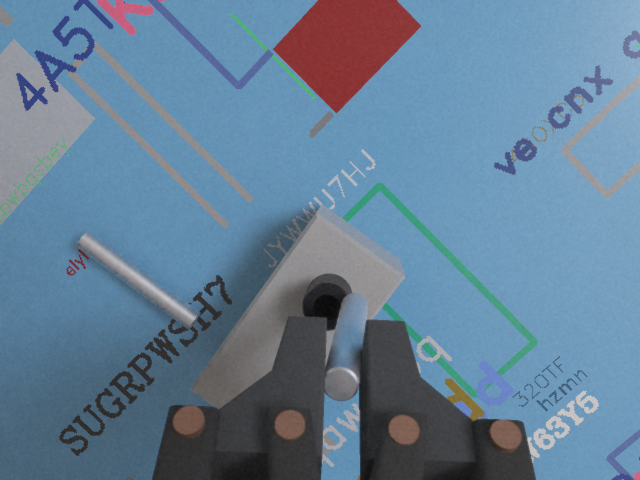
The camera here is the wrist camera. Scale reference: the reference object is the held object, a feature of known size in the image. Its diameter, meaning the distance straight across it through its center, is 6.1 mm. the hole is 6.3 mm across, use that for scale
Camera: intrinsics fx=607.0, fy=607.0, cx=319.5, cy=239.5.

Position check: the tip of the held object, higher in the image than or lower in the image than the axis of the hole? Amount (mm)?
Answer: 1.5 mm higher
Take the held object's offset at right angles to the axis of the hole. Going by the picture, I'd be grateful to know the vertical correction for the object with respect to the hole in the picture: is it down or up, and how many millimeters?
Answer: Down, 1.5 mm
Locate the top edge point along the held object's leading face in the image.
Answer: [355, 292]
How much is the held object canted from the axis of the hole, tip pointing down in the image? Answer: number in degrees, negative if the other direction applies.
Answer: -3.9
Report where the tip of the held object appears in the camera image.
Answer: [354, 305]
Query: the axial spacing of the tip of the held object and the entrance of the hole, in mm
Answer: 3.5
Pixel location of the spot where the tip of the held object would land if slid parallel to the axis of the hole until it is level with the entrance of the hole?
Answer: [355, 301]
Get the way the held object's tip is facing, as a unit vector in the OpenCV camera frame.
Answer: [0.12, -0.22, 0.97]
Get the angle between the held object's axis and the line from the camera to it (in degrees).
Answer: 19.0
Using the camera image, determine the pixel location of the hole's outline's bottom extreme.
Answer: [326, 320]
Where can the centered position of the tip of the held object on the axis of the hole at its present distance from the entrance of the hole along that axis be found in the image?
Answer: [325, 311]
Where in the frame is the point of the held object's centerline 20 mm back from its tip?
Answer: [348, 337]
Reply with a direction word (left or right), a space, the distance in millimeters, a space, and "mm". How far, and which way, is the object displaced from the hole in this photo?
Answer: right 6.7 mm
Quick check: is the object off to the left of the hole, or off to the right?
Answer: It's off to the right.
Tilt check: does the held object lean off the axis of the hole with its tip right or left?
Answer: Right
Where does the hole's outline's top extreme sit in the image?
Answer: [326, 294]
